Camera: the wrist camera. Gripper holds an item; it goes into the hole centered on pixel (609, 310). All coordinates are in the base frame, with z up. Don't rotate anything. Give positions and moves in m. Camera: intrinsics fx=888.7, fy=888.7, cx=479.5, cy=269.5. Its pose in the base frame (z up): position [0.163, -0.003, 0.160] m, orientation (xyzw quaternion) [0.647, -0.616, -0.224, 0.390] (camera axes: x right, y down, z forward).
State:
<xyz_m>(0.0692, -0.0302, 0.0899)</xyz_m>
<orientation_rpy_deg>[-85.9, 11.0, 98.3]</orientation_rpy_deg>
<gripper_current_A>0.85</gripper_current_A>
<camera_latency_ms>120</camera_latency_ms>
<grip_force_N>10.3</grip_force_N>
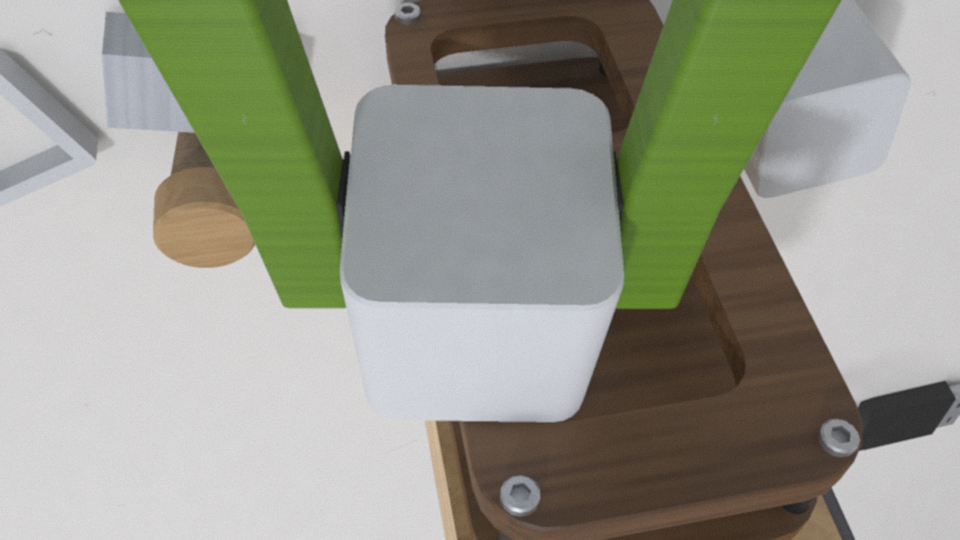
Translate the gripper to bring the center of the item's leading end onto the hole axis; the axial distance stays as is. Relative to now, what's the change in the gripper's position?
(0.0029, -0.0212, 0.0000)
